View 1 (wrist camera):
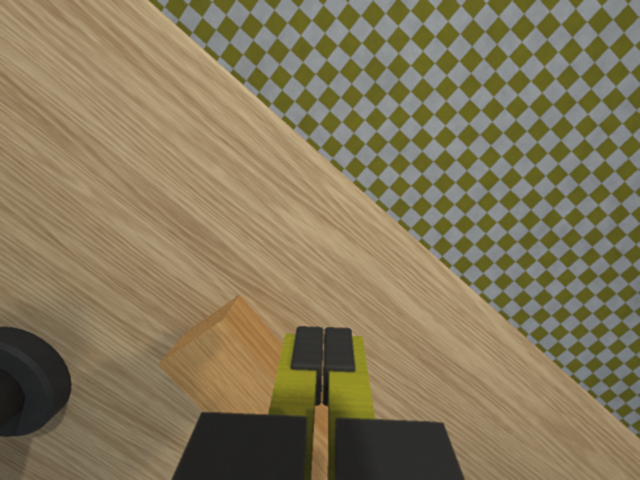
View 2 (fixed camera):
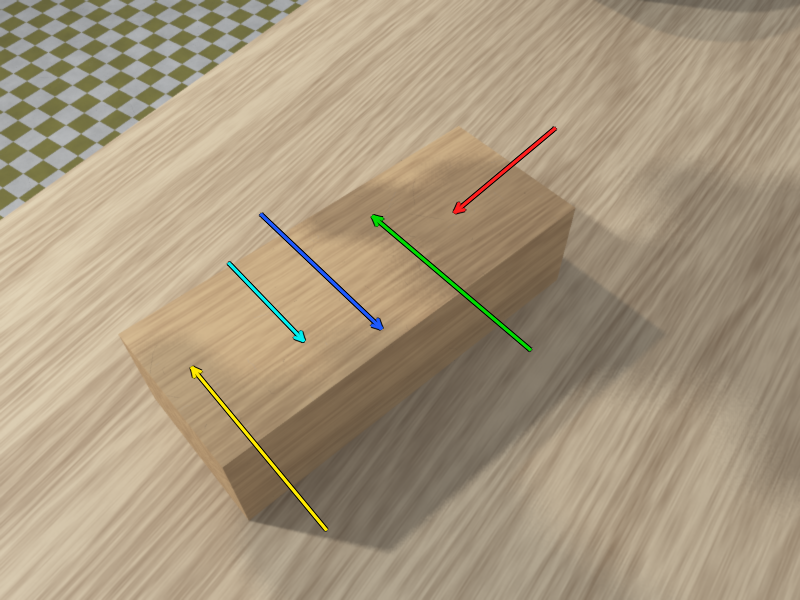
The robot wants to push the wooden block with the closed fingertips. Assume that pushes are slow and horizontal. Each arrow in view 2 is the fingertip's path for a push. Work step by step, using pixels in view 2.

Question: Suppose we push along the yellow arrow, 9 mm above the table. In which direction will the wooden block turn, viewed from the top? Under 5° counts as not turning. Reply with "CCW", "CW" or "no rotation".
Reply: Center of mass: [364, 303]
Path: [325, 529] to [192, 368]
Looking along the push, its line passes 56 mm left of the center of mass.
Pushing on the left turns it clockwise.
Answer: CW
